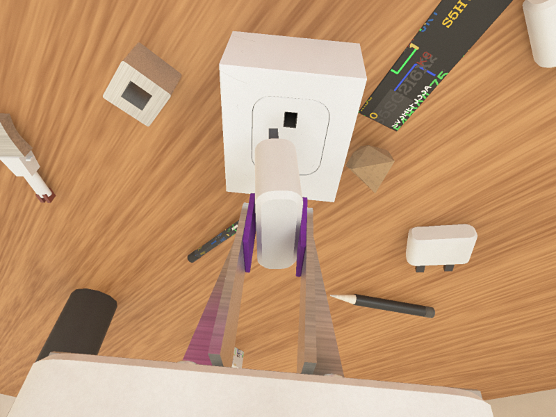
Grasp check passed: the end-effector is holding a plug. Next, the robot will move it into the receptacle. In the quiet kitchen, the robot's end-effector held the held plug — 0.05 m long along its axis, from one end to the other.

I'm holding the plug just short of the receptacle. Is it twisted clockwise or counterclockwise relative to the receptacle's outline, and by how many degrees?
Counterclockwise, 3 degrees.
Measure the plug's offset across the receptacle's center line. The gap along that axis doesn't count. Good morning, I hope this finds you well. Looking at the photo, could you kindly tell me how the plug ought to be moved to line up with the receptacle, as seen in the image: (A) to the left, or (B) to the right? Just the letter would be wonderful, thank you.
B
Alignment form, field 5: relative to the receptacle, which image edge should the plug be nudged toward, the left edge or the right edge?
Right edge
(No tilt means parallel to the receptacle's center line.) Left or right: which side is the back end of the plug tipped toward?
Right
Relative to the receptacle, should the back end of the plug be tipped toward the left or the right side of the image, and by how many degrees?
Toward the left side, 7 degrees
